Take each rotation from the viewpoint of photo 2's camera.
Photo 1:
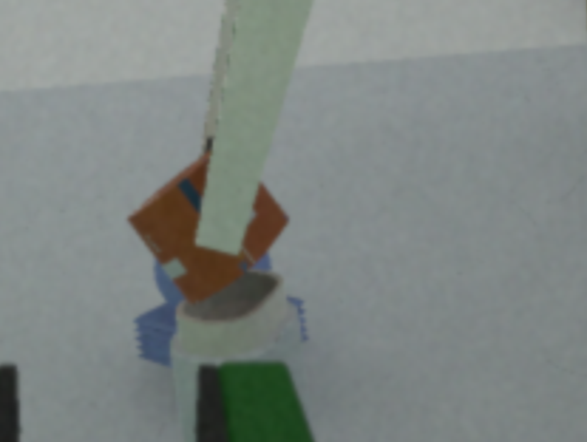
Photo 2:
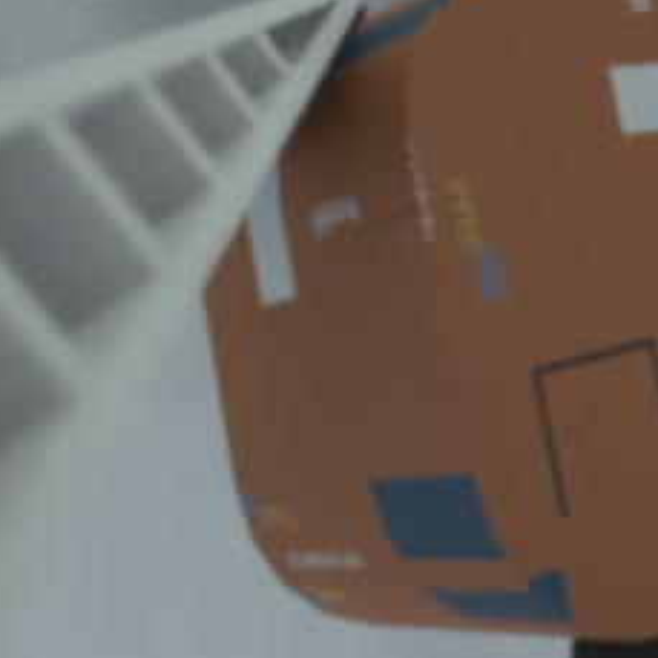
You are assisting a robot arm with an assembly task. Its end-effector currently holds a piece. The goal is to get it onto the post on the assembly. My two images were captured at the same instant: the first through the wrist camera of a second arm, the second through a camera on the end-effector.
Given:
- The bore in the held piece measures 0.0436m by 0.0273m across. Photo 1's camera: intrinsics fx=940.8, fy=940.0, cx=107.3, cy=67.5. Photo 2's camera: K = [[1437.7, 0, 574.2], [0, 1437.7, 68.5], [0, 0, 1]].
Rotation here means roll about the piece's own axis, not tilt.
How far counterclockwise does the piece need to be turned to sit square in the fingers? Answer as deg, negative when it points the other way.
31
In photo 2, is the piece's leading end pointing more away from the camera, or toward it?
Away
